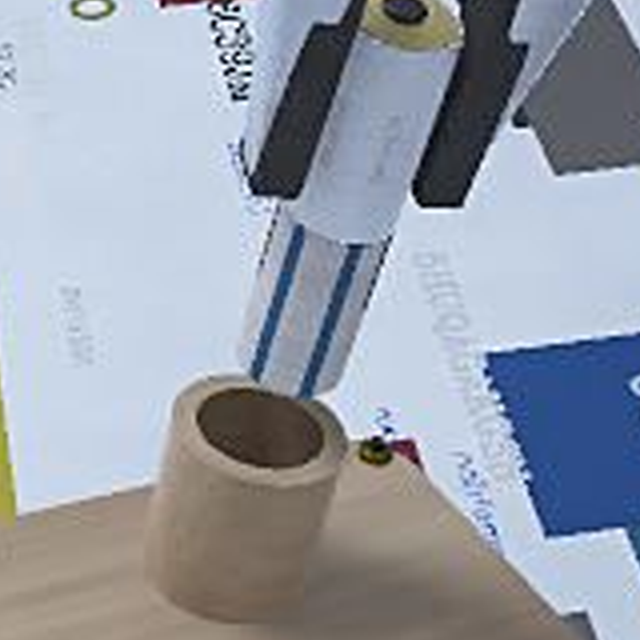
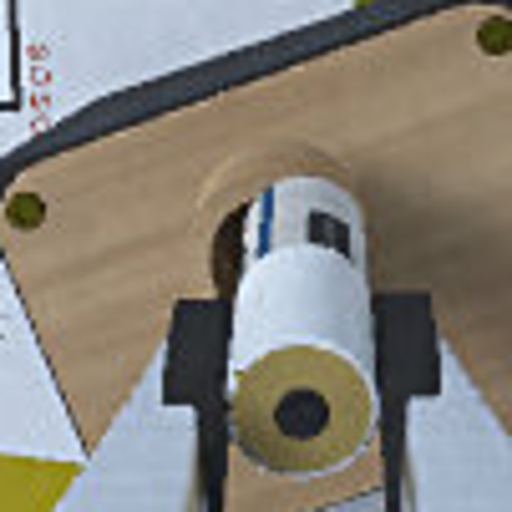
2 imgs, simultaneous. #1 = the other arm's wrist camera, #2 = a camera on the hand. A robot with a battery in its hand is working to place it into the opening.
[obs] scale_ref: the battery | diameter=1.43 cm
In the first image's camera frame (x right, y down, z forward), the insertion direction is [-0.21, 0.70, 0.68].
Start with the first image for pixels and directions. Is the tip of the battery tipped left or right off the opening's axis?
Left

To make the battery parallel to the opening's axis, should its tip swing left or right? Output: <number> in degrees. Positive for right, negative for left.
2.4

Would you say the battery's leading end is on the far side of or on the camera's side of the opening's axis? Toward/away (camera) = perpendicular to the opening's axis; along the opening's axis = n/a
Far side

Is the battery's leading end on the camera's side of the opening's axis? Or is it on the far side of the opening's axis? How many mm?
Far side, 6.2 mm

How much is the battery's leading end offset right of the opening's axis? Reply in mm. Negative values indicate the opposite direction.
1.3

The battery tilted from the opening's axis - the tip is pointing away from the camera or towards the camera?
Away

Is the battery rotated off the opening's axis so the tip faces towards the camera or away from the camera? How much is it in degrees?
Away, 6.1°
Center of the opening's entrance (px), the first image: (260, 427)
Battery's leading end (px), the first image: (288, 361)
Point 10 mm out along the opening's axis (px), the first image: (277, 364)
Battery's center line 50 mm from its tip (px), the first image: (402, 14)
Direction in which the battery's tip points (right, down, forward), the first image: [-0.24, 0.62, 0.75]
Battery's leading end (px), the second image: (304, 231)
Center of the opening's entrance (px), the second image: (276, 261)
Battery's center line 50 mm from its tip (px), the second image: (302, 410)
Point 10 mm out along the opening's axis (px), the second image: (275, 281)
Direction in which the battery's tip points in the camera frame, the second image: [0.00, -0.33, 0.94]
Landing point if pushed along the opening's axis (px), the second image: (304, 219)
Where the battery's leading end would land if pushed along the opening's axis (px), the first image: (277, 403)
